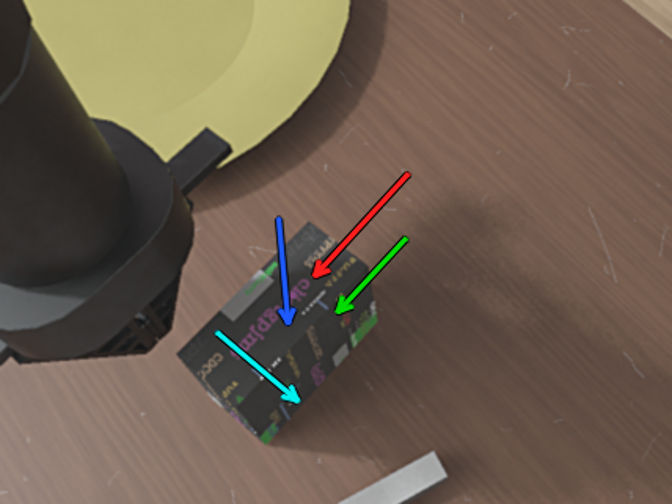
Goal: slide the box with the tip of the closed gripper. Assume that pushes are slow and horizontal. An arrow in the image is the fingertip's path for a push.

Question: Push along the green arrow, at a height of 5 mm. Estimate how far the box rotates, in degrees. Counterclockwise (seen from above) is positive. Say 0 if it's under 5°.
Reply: 0
